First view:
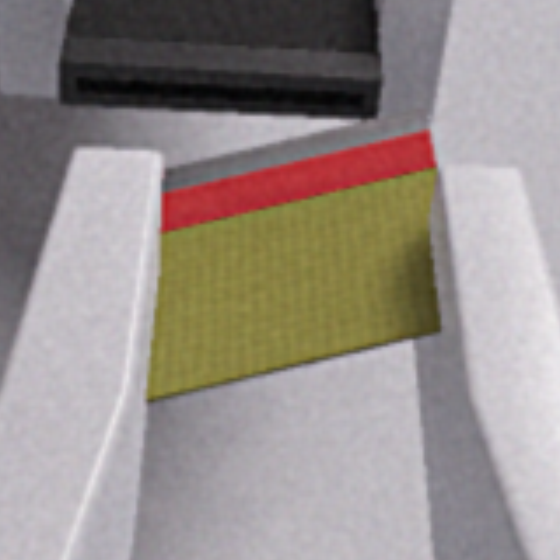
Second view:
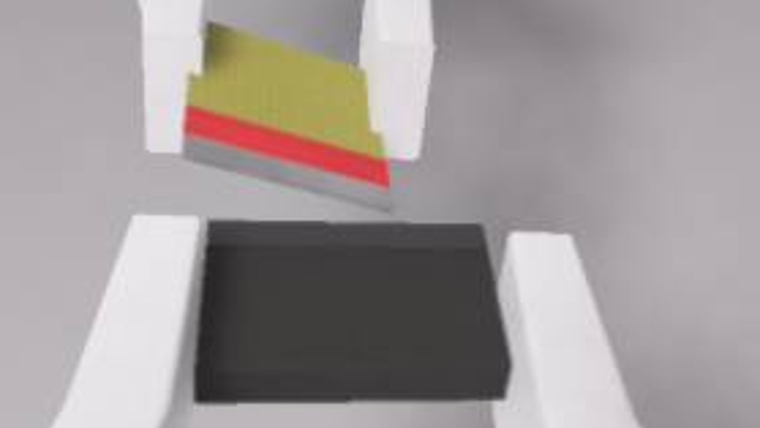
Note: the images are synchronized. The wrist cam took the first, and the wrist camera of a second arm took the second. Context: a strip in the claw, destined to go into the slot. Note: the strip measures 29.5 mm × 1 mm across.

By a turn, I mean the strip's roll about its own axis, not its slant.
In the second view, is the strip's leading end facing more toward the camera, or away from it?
Toward
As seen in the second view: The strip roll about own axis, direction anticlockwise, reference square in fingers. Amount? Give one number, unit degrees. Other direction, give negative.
-19
